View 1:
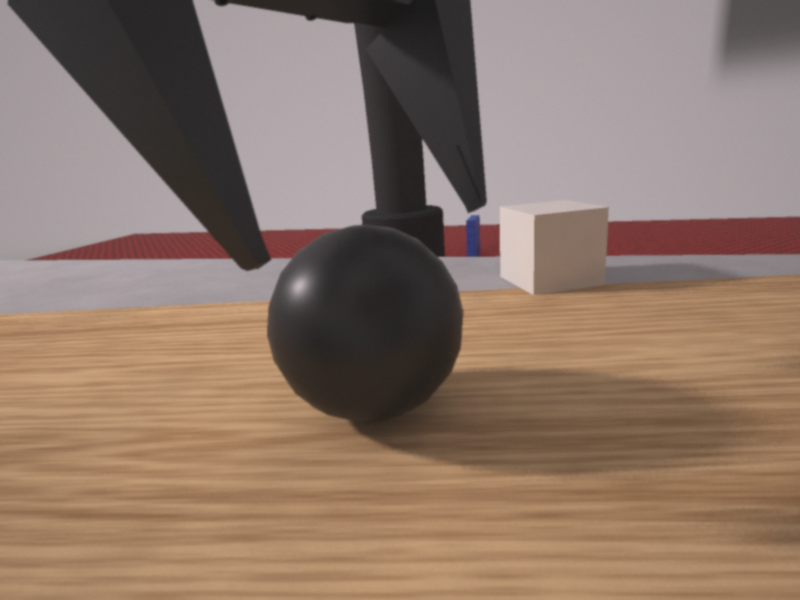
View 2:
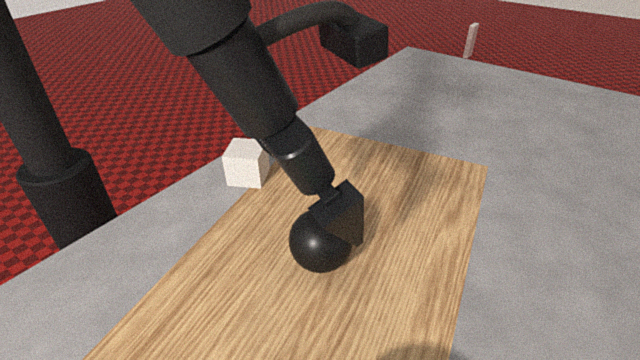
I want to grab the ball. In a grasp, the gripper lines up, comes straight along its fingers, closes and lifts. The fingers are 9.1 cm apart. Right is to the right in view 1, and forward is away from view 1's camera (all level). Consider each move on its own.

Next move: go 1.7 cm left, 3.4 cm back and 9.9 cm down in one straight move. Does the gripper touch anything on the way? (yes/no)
yes

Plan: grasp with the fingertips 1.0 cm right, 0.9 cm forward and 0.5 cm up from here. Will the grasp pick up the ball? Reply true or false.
false

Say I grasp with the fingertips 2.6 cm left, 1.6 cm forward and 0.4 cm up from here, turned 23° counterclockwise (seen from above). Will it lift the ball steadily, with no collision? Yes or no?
No

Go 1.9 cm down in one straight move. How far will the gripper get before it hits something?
All the way

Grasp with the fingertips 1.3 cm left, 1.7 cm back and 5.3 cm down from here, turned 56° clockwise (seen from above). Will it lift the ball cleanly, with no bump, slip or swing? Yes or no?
Yes

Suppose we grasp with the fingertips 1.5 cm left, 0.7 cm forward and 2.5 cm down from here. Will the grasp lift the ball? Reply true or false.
true

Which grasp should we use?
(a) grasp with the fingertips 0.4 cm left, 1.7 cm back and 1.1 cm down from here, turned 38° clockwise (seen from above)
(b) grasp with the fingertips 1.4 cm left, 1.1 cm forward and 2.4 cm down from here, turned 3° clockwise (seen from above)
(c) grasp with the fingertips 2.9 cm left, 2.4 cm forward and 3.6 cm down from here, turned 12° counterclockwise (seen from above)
(b)

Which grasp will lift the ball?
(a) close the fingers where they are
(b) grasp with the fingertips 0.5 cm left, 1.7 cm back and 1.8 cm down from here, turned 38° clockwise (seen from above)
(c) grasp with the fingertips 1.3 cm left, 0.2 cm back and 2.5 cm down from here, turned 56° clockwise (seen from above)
(c)

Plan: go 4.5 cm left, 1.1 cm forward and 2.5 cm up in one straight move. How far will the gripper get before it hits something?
All the way

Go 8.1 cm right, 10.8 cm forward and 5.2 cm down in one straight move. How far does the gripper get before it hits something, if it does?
About 2.5 cm
